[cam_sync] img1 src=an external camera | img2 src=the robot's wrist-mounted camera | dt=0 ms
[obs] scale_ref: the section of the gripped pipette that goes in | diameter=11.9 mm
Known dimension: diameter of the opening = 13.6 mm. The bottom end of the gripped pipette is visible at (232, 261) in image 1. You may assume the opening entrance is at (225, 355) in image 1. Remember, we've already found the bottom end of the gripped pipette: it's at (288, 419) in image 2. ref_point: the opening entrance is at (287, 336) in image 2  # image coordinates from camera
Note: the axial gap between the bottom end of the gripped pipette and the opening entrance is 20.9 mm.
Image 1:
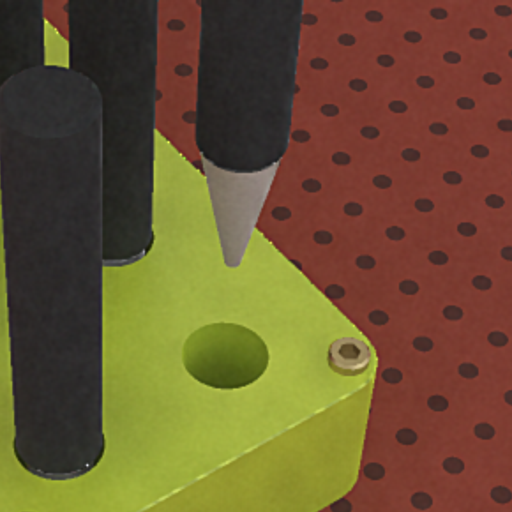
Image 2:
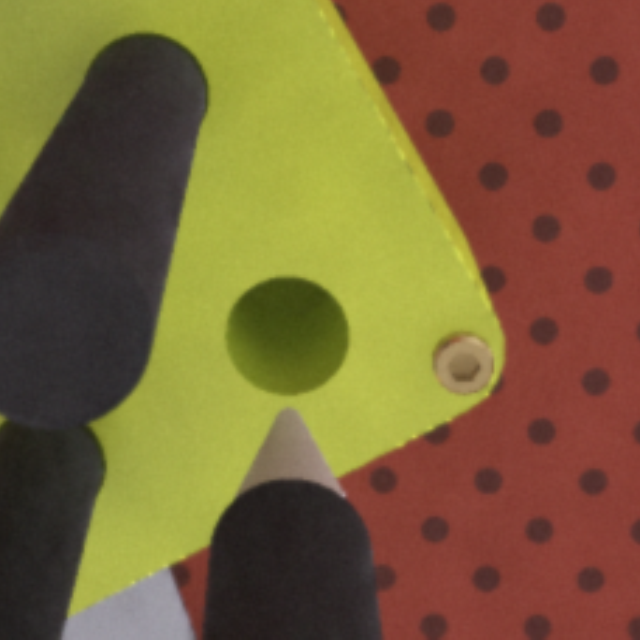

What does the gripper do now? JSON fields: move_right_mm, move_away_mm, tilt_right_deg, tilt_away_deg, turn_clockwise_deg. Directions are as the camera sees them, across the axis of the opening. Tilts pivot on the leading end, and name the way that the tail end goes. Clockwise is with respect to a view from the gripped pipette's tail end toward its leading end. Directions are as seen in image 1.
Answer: {"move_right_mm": 0.0, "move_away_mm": -0.1, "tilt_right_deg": 0, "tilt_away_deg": 0, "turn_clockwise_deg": 0}
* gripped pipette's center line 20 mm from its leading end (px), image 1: (240, 161)
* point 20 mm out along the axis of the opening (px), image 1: (232, 266)
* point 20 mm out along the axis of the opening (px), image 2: (288, 415)
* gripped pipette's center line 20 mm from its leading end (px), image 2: (290, 526)
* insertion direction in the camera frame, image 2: [0.03, -0.13, 0.99]
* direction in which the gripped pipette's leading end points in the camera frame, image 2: [0.03, -0.14, 0.99]
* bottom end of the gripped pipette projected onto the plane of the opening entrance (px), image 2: (287, 335)
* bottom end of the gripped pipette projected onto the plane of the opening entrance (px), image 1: (225, 355)
